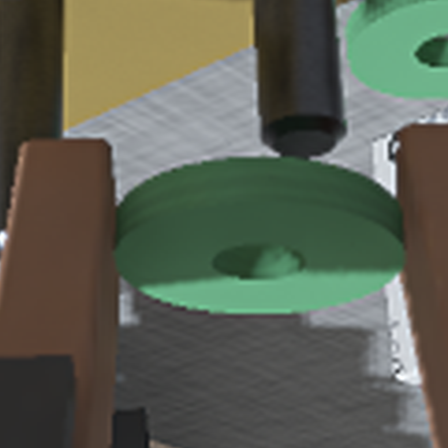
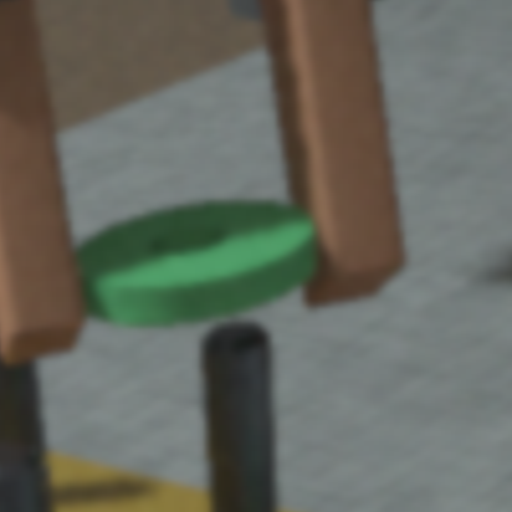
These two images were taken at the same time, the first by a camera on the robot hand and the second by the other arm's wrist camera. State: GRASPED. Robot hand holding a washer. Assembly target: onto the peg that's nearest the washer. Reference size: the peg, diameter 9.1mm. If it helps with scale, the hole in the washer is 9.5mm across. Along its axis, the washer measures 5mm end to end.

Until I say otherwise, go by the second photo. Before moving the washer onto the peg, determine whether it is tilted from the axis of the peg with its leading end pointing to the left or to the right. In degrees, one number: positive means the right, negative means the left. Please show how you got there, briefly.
Leading end at (194,281)
10 mm back along its center line: (185,196)
If it were straight, that would be at (188,195)
The difference has a component of 3.3 px to the left
At about 8.56 px/mm, that's 3.3 / 8.56 = 0.4 mm
Its back end leans asin(0.4 / 10) = 2° that way, so its leading end points to the right
Answer: 2
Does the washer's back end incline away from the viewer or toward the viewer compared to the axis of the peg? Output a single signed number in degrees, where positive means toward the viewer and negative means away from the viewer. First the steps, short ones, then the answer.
If it were straight, the washer would be seen about 72° from end-on
It's seen about 71° from end-on
Its back end leans 72 - 71 = 1° toward the viewer, so its leading end points away from the viewer
Answer: 1
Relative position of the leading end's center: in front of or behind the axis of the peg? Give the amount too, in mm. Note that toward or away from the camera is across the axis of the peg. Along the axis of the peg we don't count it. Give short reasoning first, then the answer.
The second photo: leading end at (194,281), peg at (235,329)
The first photo: leading end at (258,218), peg at (304,145)
Let g be the gap along the axis, d the offset away from the second photo's camera, and s the offset to the right in the second photo
s ≈ -4.6 mm
In the second photo it looks 5.9 mm out along the axis: 0.94 g + 0.33 d = 5.9
In the first photo it looks 7.2 mm out along the axis: 0.89 g - 0.44 d + 0.12 s = 7.2
Solving: g = 7.3 mm, d = -2.9 mm
Answer: In front, 2.9 mm
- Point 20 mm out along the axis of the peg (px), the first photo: (317,329)
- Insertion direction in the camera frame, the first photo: [-0.03, -0.88, 0.48]
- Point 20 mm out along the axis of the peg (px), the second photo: (226,160)
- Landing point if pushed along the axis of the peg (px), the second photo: (197,341)
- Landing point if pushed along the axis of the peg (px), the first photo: (255,155)
